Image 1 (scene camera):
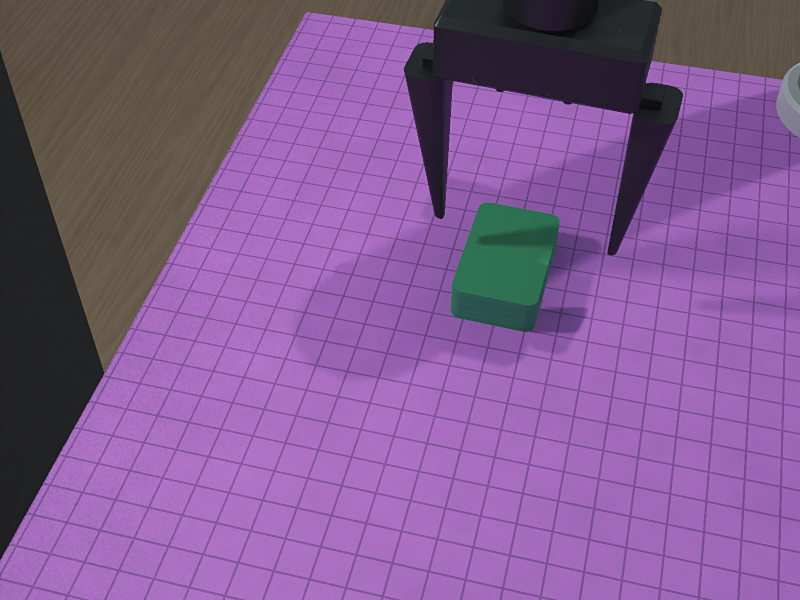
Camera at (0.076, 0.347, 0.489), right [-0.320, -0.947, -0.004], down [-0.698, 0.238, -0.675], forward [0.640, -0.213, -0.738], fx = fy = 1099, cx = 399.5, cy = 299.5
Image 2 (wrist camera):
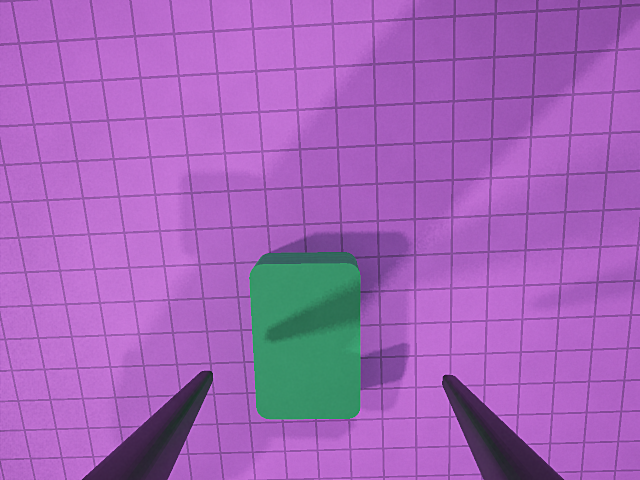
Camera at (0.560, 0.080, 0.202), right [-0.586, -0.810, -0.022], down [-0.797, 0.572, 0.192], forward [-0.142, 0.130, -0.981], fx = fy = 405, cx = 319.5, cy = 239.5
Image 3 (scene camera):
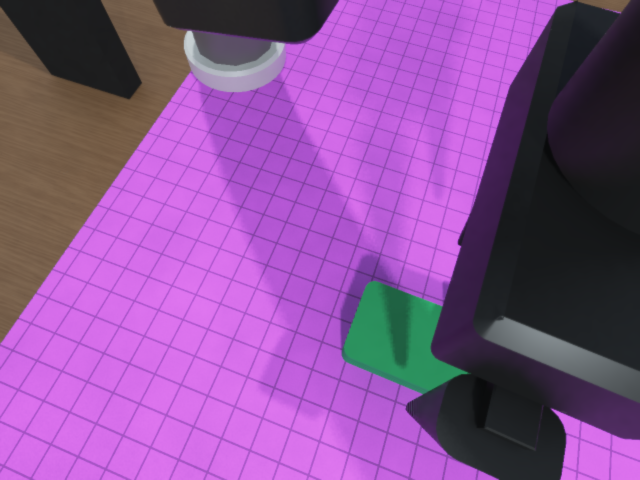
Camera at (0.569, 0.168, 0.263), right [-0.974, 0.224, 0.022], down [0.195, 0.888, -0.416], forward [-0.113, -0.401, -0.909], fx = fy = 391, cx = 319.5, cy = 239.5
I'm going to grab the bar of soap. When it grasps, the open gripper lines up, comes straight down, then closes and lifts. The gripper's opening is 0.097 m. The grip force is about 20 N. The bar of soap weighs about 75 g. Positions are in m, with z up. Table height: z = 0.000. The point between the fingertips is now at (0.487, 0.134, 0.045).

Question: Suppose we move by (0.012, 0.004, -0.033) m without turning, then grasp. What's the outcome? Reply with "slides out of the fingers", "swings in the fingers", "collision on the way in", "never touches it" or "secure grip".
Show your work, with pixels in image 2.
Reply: Open fingertips: (210, 327) and (404, 330)
Their height above the table: 0.012 m
Way in: clear.
The fingers overlap it by 0.011 m from their tips.
Width at the pads: 0.050 m
Once gripped, the pads press on it head-on.
Weight: about 75 g
Center of mass: (307, 334), 0.003 m horizontally from the middle of where it's gripped
The pads can hold that.
Answer: secure grip
